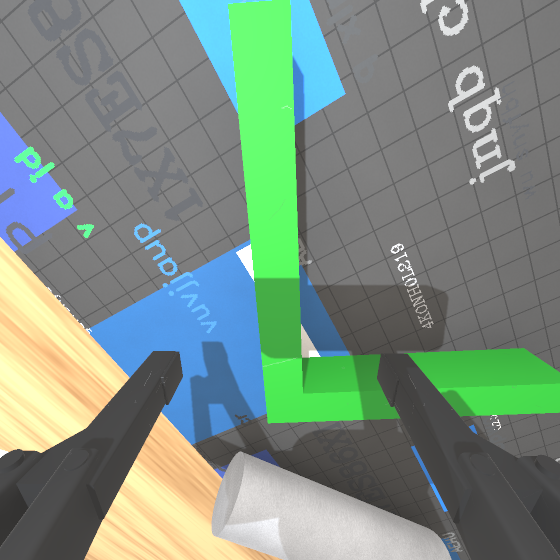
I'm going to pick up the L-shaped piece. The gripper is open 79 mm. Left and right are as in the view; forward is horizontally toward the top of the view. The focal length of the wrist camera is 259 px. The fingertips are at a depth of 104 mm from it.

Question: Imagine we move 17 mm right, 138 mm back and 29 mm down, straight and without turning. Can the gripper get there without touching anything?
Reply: No.
